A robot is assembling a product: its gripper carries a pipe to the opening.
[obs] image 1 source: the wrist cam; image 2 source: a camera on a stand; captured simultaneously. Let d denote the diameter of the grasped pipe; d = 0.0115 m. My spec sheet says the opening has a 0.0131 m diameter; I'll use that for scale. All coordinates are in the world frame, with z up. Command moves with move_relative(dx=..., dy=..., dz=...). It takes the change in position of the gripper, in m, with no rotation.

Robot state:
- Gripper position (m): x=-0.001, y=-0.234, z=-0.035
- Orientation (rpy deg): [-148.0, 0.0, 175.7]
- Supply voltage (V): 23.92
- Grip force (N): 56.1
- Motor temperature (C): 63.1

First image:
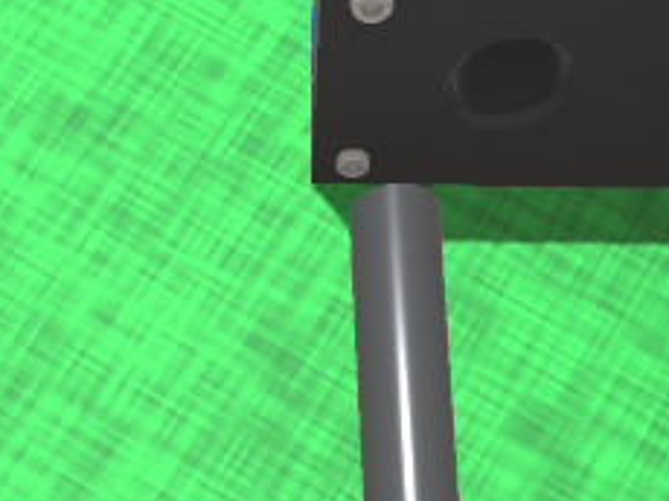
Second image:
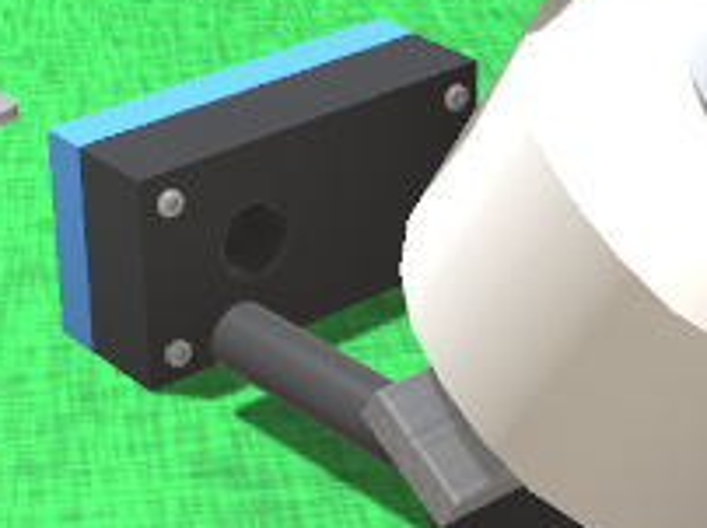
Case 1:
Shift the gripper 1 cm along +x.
move_relative(dx=0.010, dy=0.000, dz=0.000)
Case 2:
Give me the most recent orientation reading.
[-148.0, 0.0, 175.7]
